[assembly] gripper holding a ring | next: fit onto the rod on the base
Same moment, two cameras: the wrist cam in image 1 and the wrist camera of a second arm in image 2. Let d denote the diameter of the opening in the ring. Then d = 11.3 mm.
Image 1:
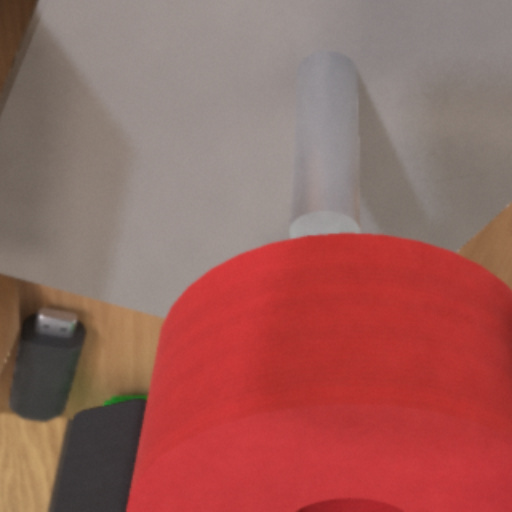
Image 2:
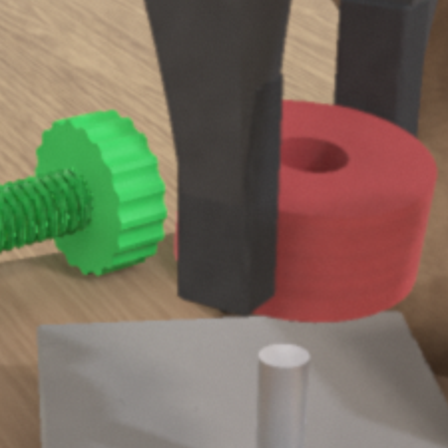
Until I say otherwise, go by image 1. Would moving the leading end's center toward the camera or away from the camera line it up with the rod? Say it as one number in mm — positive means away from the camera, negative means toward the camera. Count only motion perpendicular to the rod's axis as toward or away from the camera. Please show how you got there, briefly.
Image 1: leading end at (347, 363), rod at (324, 232)
Image 2: leading end at (295, 257), rod at (284, 355)
Let g be the gap along the axis, d the offset away from image 1's camera, and s the offset to the right in image 1
s ≈ 2.5 mm
In image 1 it looks 12.6 mm out along the axis: 0.8 g + 0.59 d - 0.01 s = 12.6
In image 2 it looks 1.0 mm across the axis (right is positive): -0.63 d - 0.78 s = 1.0
Solving: g = 19.2 mm, d = -4.7 mm
Answer: 4.7

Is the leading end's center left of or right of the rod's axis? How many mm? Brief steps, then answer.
Leading end at (347, 363), rod at (324, 232)
Gap along the axis ≈ 19.2 mm
Pushed straight on, it lands at (346, 208)
Its miss has a component of 21.9 px right
Scale that way ≈ 8.8 px/mm
Offset = 21.9 / 8.8 = 2.5 mm
Answer: right, 2.5 mm

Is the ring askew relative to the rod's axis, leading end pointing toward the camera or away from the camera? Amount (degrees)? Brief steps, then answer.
Leading end at (347, 363)
10 mm back along its center line: (348, 457)
If it were straight, that would be at (348, 464)
The difference has a component of 6.4 px toward the camera
At about 4.65 px/mm, that's 6.4 / 4.65 = 1.4 mm
Its rear end leans asin(1.4 / 10) = 8° that way, so its leading end points away from the camera
Answer: away, 8°

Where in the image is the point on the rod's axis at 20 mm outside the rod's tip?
(322, 393)

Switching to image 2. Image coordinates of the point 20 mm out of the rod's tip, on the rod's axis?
(289, 239)

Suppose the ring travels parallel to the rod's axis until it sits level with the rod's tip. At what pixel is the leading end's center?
(289, 370)
